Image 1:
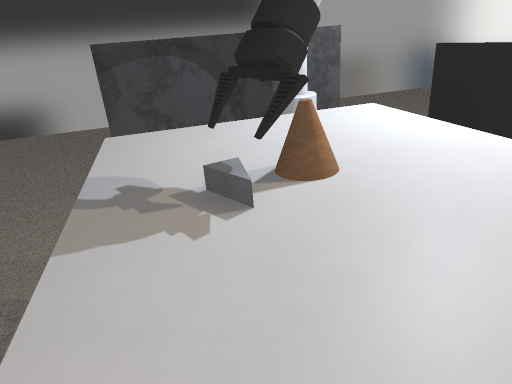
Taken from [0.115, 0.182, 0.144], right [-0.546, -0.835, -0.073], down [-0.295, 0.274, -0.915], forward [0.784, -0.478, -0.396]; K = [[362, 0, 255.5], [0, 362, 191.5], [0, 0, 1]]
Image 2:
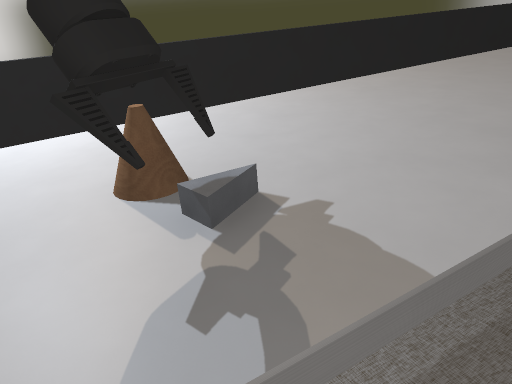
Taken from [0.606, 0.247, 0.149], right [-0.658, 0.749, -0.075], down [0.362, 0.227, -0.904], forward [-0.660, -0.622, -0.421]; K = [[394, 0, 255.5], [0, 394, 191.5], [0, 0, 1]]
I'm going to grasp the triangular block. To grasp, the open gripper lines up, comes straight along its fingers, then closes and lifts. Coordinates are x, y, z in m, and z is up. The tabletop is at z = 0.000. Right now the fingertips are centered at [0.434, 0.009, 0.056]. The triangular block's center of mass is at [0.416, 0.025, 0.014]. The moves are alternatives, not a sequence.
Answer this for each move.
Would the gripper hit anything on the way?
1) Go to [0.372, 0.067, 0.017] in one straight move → No.
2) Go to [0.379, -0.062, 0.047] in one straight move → Yes.
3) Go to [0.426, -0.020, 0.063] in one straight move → No.
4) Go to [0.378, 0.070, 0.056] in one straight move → No.
